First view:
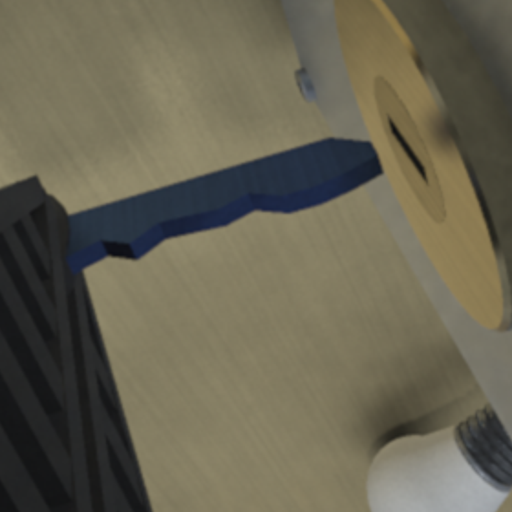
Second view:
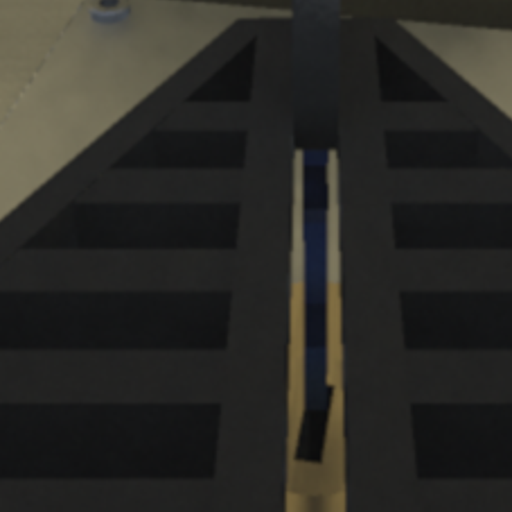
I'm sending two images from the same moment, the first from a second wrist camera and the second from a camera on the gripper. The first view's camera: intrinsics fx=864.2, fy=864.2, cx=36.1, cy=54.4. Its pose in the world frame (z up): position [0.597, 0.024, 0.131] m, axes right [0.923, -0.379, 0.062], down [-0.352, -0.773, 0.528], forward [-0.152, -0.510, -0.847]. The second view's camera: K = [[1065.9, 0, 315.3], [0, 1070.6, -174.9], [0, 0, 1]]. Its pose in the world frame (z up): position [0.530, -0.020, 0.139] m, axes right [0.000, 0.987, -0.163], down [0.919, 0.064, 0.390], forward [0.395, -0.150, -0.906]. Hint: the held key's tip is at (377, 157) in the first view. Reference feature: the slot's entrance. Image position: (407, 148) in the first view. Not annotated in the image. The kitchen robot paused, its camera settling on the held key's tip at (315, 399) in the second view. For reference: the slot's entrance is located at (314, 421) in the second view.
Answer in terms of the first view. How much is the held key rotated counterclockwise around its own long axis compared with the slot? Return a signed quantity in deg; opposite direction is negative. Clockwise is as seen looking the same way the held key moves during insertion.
9
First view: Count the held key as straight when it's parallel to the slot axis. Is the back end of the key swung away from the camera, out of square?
Yes
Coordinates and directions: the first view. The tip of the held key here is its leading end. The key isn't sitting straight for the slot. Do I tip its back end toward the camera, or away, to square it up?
Toward
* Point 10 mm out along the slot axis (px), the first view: (292, 187)
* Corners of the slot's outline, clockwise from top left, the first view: (387, 112), (425, 166), (429, 187), (391, 131)
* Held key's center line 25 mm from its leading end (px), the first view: (101, 237)
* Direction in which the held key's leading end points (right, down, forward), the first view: [0.92, -0.32, -0.23]
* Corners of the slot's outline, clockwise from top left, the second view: (308, 381), (335, 385), (321, 464), (293, 460)
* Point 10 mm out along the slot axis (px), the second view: (314, 335)
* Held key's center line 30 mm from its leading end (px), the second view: (315, 90)
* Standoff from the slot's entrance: 2.5 mm
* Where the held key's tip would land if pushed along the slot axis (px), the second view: (315, 420)
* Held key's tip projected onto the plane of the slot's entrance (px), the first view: (406, 147)
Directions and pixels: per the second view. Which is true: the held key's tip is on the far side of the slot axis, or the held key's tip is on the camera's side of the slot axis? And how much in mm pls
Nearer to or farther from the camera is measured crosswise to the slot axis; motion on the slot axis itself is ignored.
Far side, 0.1 mm
